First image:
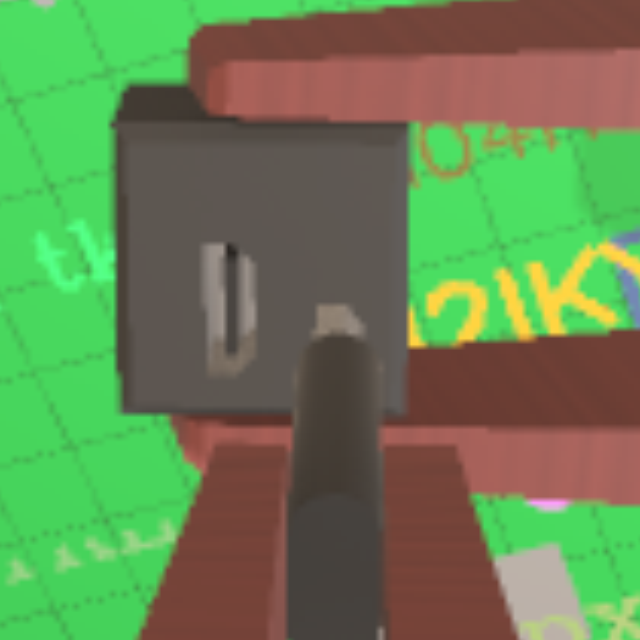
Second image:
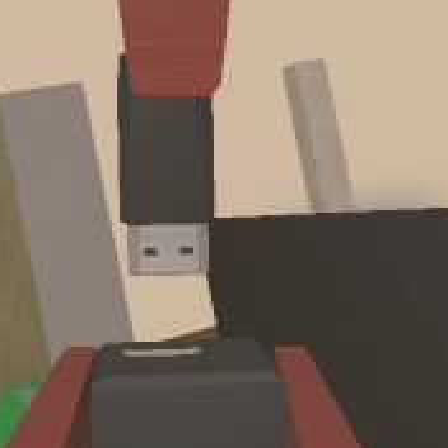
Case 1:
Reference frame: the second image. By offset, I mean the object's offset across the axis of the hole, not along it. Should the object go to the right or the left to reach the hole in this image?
The left
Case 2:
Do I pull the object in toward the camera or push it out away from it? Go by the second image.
Push it out away from the camera, 12 mm.
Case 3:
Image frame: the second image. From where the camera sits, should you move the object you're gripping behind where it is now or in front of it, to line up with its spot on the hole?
Behind
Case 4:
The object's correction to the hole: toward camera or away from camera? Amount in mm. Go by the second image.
Away from camera, 12 mm.
